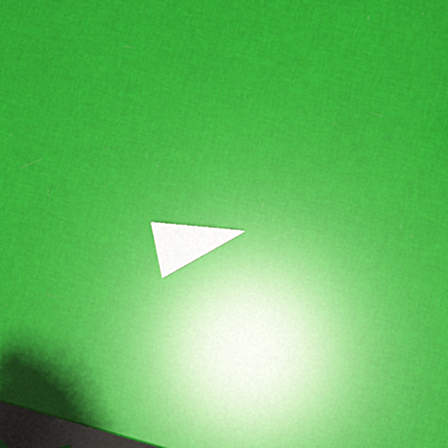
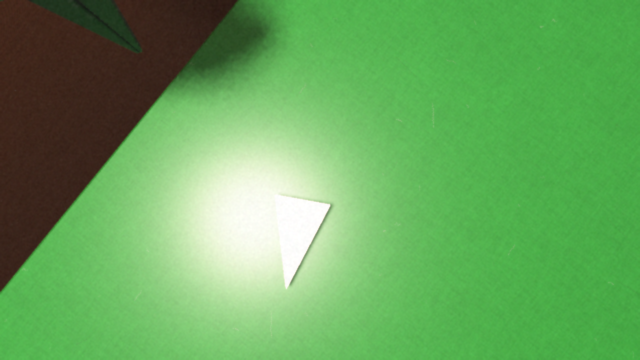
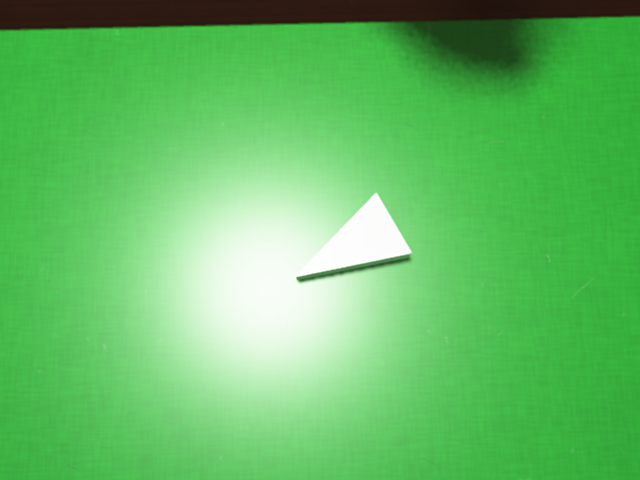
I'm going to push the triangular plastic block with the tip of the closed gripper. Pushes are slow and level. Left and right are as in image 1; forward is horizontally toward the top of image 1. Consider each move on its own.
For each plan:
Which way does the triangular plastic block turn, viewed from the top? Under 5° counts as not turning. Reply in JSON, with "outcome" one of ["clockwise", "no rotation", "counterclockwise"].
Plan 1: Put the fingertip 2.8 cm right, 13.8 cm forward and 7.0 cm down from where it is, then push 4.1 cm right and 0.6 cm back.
{"outcome": "counterclockwise"}
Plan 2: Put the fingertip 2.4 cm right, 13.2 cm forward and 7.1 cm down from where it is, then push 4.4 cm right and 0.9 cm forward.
{"outcome": "no rotation"}
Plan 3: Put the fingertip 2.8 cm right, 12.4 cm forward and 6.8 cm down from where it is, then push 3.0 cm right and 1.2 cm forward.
{"outcome": "no rotation"}
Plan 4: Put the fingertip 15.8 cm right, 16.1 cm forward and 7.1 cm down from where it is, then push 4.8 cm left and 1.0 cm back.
{"outcome": "no rotation"}
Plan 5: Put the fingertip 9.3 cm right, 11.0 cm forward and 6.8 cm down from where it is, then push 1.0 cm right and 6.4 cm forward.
{"outcome": "counterclockwise"}
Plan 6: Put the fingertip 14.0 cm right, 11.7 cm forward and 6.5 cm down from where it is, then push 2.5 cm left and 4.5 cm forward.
{"outcome": "counterclockwise"}
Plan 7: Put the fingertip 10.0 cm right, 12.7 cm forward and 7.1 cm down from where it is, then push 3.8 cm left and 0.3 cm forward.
{"outcome": "clockwise"}
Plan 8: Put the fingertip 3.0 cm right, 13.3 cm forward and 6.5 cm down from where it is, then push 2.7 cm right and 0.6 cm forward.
{"outcome": "no rotation"}
